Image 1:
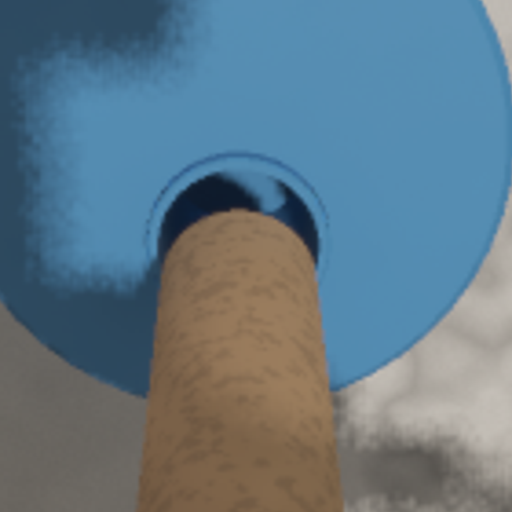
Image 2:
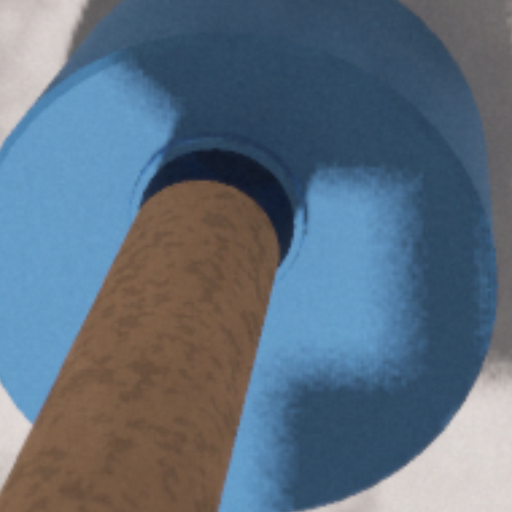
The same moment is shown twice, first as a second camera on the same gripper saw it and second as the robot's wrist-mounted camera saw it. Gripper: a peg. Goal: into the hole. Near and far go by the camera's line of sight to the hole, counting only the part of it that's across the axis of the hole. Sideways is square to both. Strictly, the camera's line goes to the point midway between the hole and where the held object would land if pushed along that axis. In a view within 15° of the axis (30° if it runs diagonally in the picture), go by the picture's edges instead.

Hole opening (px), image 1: (238, 247)
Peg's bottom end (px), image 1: (239, 285)
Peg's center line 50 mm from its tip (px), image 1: (239, 441)
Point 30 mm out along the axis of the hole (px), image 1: (238, 324)
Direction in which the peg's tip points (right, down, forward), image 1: [-0.02, -0.42, 0.91]
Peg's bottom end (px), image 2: (203, 251)
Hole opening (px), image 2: (216, 222)
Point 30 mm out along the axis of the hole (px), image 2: (186, 305)
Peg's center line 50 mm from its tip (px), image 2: (141, 421)
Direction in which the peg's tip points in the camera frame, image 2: [0.02, -0.34, 0.94]
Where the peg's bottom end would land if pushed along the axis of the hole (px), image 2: (215, 217)
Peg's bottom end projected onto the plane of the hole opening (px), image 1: (239, 252)
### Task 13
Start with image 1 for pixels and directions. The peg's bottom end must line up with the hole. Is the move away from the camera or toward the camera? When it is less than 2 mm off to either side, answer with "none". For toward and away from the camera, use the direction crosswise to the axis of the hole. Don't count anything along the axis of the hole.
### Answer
none
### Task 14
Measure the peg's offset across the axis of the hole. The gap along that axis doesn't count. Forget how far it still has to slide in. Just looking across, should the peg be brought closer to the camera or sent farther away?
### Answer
closer
